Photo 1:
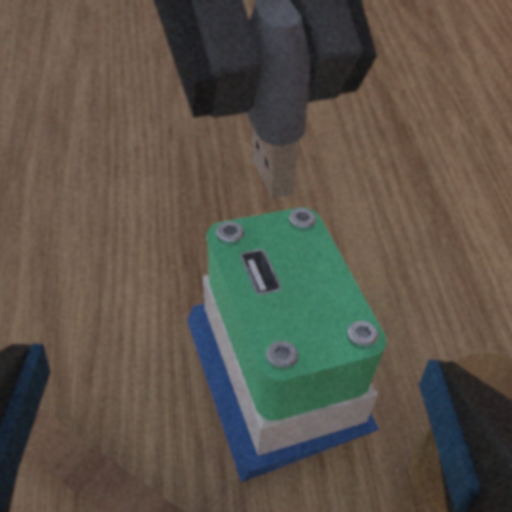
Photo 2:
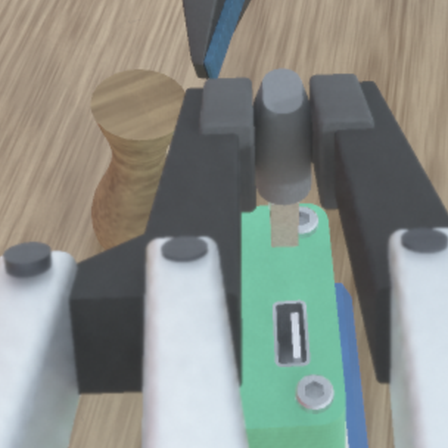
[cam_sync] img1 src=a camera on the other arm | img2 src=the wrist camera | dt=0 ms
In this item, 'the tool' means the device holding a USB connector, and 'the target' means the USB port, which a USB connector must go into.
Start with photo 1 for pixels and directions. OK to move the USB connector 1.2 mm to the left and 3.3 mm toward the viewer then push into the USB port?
Not yet. That move goes the wrong way. Swing the USB connector's rear end 2 degrees to the right, pivoting on its tip. Move the USB connector 1.2 mm to the left and 3.3 mm away from the viewer. Then guide it straight in.
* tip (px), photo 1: (272, 177)
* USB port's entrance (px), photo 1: (260, 271)
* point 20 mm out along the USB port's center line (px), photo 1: (264, 207)
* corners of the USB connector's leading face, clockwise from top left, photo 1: (252, 159), (273, 155), (294, 195), (272, 199)
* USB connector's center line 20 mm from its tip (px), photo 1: (275, 79)
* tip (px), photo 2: (283, 218)
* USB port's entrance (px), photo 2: (290, 332)
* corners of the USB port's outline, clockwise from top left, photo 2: (275, 304), (302, 302), (307, 362), (278, 364)
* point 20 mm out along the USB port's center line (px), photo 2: (286, 272)
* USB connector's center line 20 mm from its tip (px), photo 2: (282, 139)
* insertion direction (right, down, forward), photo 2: [0.08, 0.69, 0.72]
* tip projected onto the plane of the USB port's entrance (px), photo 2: (290, 316)
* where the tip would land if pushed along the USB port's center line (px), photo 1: (264, 282)
